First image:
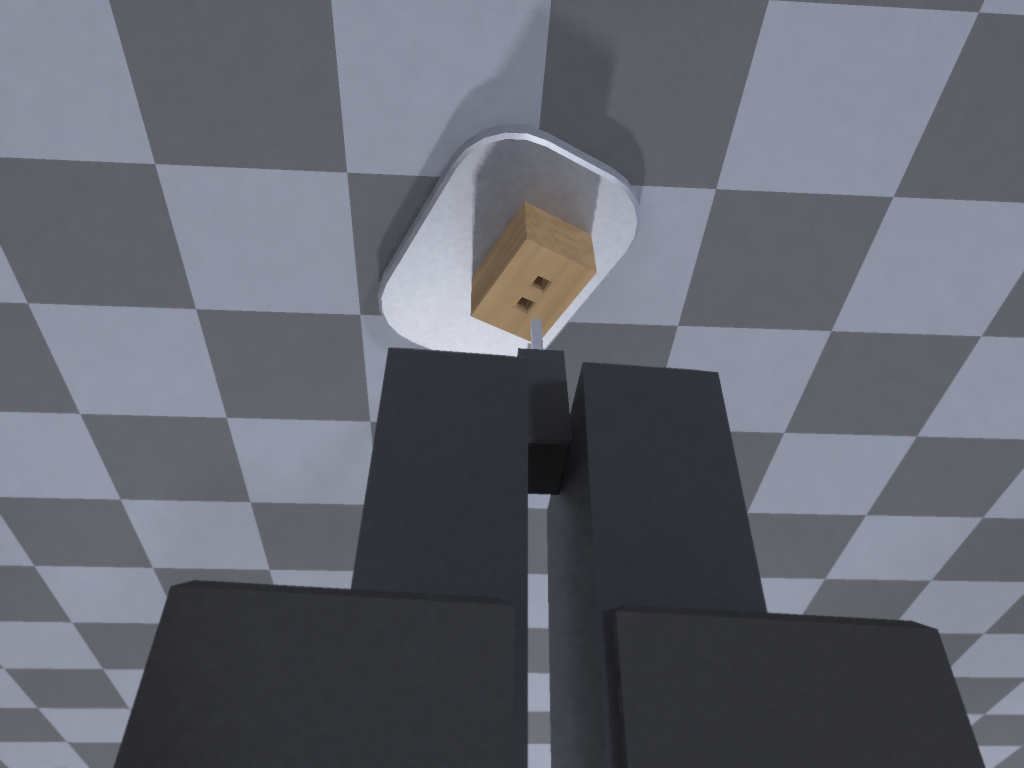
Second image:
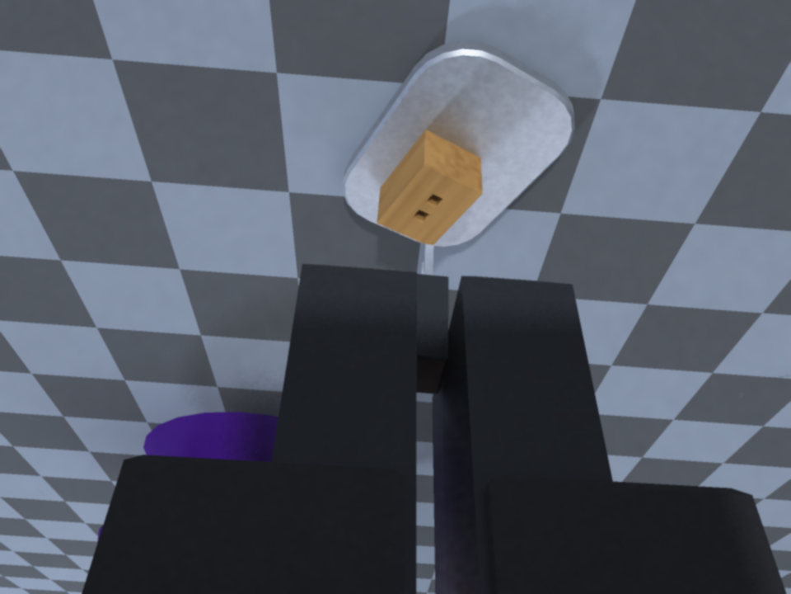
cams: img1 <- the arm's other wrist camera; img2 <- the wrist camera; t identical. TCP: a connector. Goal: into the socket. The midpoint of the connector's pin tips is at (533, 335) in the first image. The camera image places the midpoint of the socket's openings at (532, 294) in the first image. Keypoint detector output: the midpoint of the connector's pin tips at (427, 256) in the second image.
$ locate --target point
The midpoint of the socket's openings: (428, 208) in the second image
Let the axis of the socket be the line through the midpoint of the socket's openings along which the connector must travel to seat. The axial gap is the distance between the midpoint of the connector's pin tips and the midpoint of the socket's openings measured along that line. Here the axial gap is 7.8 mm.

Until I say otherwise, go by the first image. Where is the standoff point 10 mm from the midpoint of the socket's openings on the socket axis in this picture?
(535, 355)
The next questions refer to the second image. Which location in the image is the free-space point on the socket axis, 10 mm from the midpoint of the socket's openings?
(426, 264)
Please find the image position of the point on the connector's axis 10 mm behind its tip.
(425, 318)
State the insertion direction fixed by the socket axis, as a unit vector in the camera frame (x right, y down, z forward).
[0.05, -0.79, 0.61]
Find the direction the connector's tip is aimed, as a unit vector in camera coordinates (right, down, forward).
[0.05, -0.79, 0.61]
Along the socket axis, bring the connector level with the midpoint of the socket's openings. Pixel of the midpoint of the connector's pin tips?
(428, 213)
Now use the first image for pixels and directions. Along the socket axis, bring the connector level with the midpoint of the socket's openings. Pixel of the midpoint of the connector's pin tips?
(531, 288)
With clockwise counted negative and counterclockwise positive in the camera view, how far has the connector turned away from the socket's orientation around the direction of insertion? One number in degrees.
+25°
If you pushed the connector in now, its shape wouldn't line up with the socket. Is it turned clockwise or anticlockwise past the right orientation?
It's turned anticlockwise past it.
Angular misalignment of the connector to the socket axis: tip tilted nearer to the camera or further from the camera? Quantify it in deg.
0°
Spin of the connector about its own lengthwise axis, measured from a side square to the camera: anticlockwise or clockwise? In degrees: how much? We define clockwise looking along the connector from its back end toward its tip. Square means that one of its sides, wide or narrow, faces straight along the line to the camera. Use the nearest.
clockwise, 9°
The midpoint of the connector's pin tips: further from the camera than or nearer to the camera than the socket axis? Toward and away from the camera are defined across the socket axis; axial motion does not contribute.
nearer
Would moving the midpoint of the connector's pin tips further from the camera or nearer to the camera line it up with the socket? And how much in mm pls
further, 0.9 mm
